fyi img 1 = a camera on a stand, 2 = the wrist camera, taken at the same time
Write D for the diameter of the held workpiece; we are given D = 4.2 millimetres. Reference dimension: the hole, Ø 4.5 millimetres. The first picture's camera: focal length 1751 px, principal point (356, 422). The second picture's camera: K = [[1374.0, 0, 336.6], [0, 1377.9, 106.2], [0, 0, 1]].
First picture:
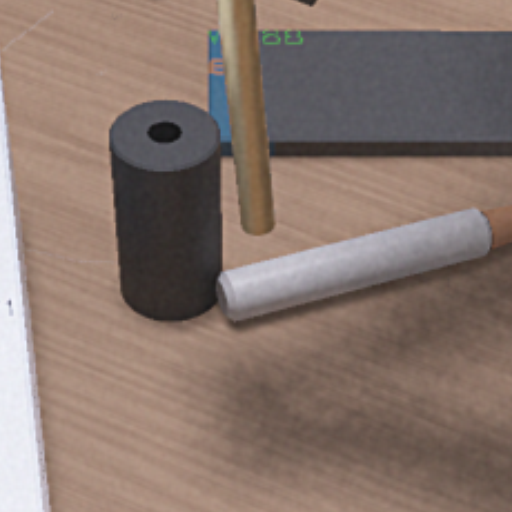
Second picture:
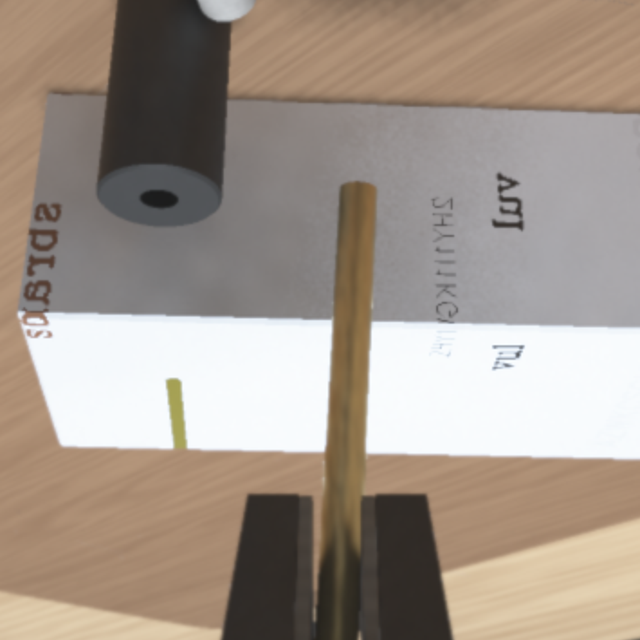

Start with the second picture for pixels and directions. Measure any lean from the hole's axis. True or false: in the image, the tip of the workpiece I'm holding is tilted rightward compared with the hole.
True

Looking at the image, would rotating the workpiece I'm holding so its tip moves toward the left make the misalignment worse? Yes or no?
No

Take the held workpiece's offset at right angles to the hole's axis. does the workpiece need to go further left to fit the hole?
yes

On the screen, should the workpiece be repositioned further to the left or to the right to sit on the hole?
It should be repositioned further to the left.

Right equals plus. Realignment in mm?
-22.3 mm

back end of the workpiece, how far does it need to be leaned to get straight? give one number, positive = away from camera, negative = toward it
-4°

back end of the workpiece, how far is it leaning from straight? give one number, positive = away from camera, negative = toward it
+4°

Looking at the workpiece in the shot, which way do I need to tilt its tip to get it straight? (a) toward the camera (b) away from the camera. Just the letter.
b

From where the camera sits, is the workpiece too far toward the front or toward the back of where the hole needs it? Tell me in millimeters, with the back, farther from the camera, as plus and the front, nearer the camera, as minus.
-8.9 mm

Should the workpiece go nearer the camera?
No

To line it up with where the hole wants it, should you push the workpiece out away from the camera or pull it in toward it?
Push out
